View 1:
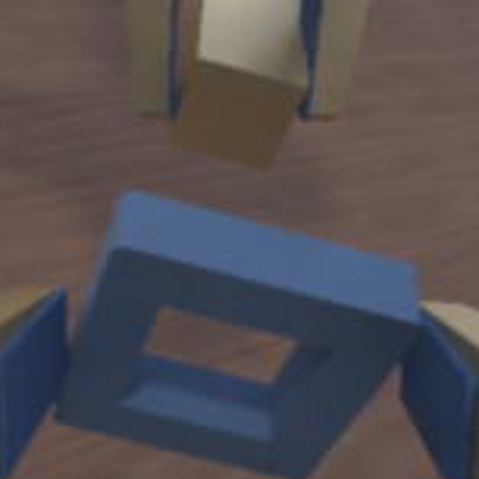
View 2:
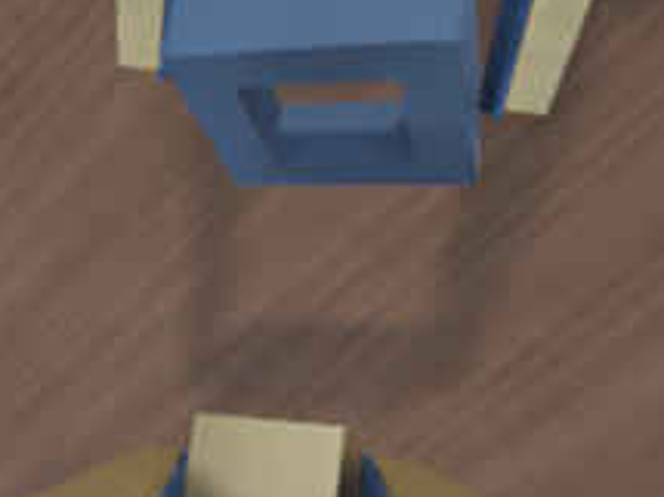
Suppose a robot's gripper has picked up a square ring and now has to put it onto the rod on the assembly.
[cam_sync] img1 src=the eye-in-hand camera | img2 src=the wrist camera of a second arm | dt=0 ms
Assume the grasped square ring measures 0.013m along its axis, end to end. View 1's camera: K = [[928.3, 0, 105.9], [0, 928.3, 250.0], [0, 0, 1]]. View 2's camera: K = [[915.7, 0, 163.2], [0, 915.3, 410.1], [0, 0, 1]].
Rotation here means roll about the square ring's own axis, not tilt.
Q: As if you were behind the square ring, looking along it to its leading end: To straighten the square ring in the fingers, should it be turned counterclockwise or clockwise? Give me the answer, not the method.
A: Counterclockwise
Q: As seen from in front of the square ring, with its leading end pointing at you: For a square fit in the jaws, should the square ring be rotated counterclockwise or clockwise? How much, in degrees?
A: Clockwise, 18 degrees
